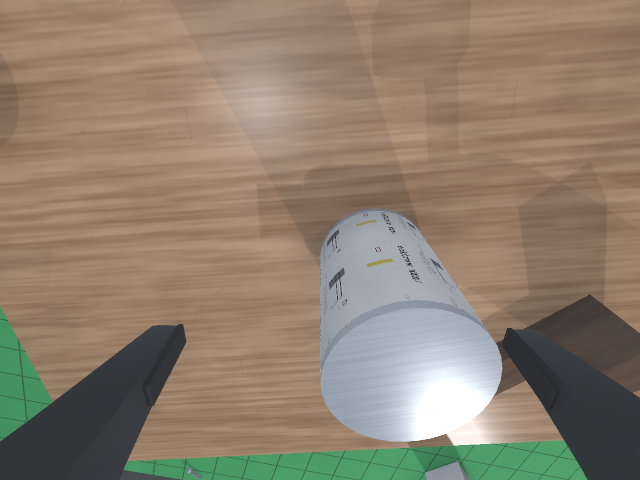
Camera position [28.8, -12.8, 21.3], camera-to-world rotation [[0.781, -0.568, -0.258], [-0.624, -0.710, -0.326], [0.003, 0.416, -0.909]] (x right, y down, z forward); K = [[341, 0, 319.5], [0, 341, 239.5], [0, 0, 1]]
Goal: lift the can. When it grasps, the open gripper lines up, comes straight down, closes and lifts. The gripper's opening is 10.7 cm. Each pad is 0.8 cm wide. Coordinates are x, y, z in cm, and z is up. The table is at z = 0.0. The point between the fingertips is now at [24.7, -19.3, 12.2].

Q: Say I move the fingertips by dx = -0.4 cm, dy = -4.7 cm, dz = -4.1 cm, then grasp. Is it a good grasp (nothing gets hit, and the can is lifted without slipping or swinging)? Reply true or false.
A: true

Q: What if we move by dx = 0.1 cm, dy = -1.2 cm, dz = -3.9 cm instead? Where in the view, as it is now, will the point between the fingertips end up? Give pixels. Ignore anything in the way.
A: [355, 292]

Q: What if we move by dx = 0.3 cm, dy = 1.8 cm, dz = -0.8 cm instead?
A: [318, 282]

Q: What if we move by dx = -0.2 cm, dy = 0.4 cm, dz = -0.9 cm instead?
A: [331, 313]

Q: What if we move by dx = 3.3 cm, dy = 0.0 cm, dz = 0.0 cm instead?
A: [430, 281]

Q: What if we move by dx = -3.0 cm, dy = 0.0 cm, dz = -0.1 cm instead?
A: [279, 373]

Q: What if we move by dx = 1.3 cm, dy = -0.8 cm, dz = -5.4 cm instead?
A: [368, 255]

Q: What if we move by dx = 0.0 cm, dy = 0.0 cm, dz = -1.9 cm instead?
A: [341, 301]

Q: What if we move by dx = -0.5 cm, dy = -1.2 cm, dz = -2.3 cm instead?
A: [349, 321]
